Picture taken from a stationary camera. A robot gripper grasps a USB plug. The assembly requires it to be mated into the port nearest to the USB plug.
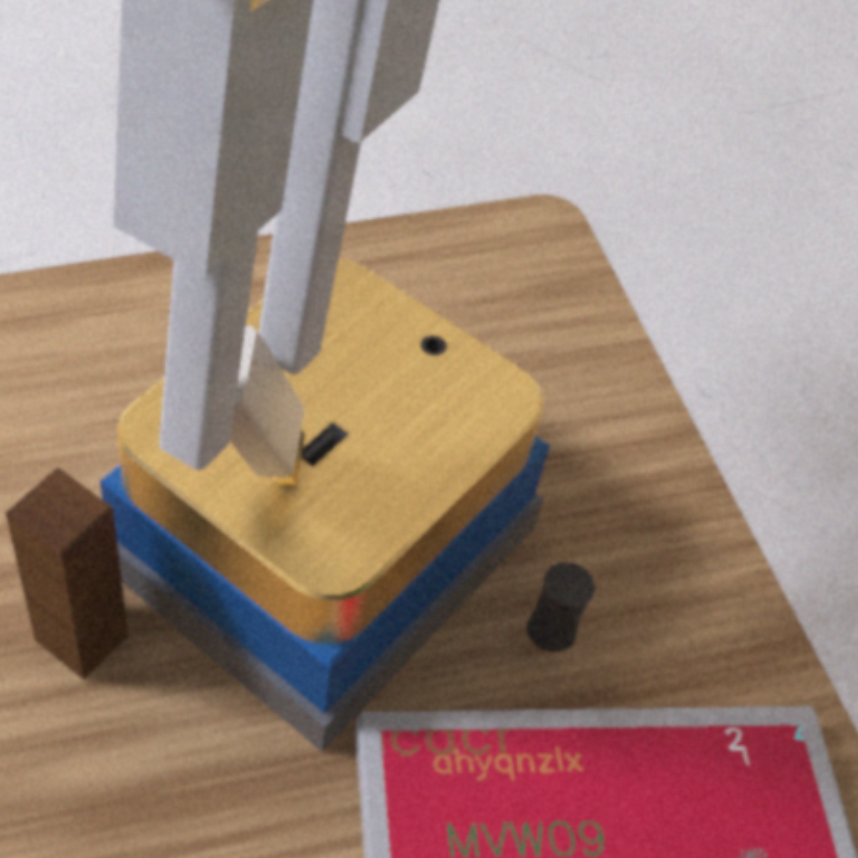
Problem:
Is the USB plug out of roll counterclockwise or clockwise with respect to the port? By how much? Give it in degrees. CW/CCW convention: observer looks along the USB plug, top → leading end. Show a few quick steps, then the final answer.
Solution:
Across its leading end, its midline runs from (281, 457) to (301, 459)
Matched to the port, that would run from (284, 452) to (299, 464)
So it's rolled about 30° counterclockwise
Answer: Counterclockwise, 30°
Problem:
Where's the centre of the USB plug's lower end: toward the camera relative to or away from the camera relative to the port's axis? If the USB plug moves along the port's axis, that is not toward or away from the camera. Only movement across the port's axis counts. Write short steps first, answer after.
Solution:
Leading end at (291, 458), port at (322, 444)
Gap along the axis ≈ 3.7 mm
Pushed straight in, it lands at (291, 468)
Its miss has a component of 26.4 px toward the camera
Scale that way ≈ 3.6 px/mm
Offset = 26.4 / 3.6 = 7.3 mm
Answer: Toward
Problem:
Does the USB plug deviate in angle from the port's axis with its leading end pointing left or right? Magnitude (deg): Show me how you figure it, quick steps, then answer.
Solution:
Leading end at (291, 458)
30 mm back along its center line: (258, 408)
If it were straight, that would be at (297, 371)
The difference has a component of 35.6 px left
At about 4.95 px/mm, that's 35.6 / 4.95 = 7.2 mm
Its top leans asin(7.2 / 30) = 14° that way, so its leading end points right
Answer: Right, 14°
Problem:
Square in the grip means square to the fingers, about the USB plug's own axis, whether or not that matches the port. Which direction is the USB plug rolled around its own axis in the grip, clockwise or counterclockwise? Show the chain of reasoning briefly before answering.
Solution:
Across its leading end, its midline runs from (281, 457) to (301, 459)
Square in the fingers, that would run from (283, 454) to (300, 462)
So it's rolled about 21° counterclockwise
Answer: Counterclockwise
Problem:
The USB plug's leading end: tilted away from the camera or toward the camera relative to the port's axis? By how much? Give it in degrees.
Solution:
Away, 17°
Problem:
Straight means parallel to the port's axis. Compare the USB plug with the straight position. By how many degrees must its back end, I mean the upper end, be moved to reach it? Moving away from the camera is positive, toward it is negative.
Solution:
+17°
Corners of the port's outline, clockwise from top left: (295, 454), (332, 421), (349, 434), (312, 467)
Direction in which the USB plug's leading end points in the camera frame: [0.24, 0.36, 0.90]
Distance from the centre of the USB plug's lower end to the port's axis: 9.9 mm
